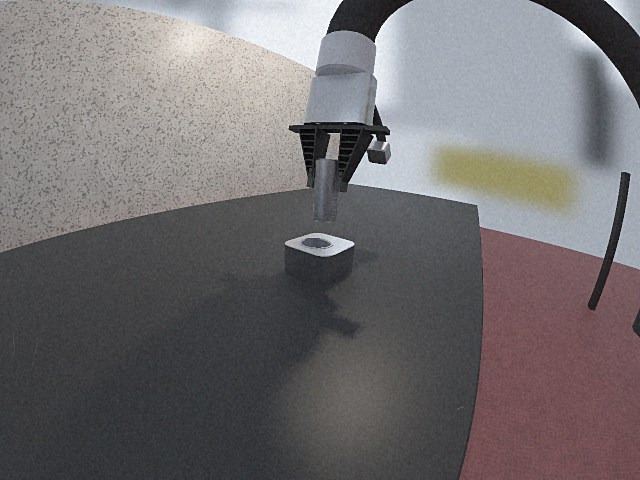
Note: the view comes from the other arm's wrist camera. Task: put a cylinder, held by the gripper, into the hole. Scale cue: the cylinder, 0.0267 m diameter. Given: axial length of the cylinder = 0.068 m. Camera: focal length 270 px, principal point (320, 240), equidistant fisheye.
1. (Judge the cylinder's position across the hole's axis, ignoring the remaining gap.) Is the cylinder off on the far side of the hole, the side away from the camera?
Yes
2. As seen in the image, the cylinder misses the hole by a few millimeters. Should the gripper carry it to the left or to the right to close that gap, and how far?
To the left, 7.5 mm
